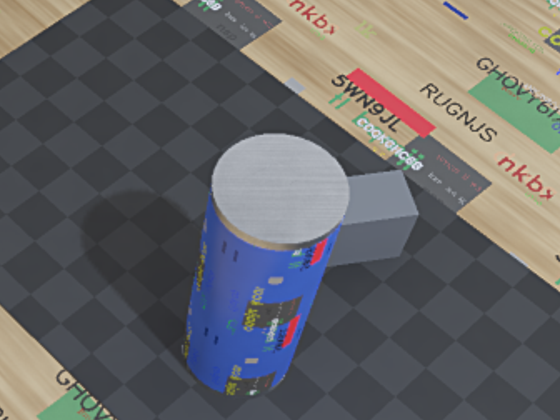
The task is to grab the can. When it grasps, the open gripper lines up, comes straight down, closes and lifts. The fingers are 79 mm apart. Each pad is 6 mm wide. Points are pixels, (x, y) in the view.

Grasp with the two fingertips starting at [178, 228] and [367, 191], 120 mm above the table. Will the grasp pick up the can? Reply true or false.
true
